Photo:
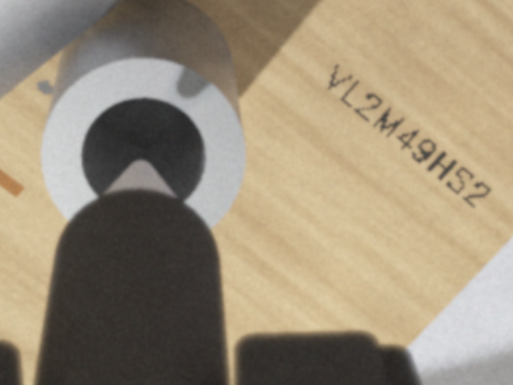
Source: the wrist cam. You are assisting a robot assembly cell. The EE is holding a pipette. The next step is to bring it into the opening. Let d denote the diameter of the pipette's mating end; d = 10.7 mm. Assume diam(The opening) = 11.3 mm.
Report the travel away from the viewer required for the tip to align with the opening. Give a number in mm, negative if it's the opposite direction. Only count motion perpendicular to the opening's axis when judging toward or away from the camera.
1
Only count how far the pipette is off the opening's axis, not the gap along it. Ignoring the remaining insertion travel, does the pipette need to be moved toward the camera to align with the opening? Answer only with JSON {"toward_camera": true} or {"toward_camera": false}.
{"toward_camera": false}
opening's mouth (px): (143, 157)
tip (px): (140, 172)
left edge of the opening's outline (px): (80, 155)
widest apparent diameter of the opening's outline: 125 px
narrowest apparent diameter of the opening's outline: 118 px
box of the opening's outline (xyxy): [81, 97, 205, 216]
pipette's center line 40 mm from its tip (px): (132, 378)
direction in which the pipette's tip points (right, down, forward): [-0.01, -0.34, 0.94]
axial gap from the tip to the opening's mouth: 8 mm
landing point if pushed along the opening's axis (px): (141, 144)
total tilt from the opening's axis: 0.0 degrees
